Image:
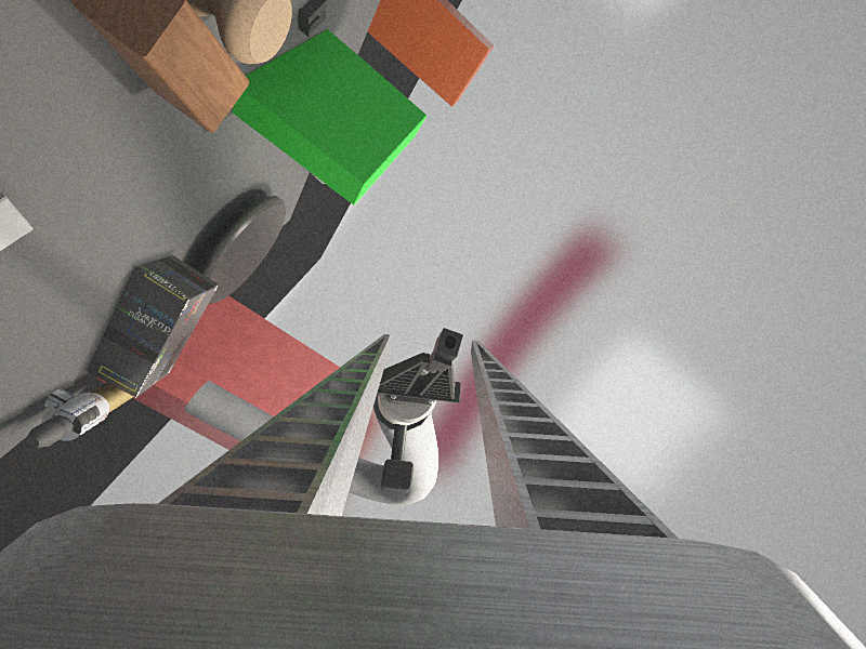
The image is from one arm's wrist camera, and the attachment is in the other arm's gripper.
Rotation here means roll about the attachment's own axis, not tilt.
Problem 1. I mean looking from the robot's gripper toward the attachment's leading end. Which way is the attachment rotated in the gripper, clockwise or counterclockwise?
Counterclockwise
